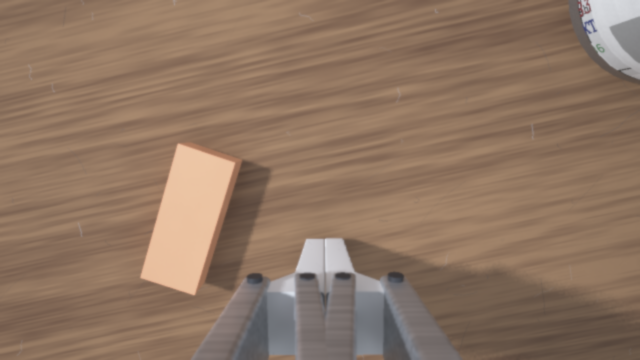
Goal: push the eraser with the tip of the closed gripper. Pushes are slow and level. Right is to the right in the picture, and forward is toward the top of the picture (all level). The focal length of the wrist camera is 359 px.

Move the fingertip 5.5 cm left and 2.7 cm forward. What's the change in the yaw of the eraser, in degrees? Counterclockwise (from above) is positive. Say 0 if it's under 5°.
20

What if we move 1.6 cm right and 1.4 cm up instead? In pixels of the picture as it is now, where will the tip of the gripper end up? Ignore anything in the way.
(367, 274)

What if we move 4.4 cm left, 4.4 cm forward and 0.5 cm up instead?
(209, 156)

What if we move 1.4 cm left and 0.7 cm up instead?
(288, 267)
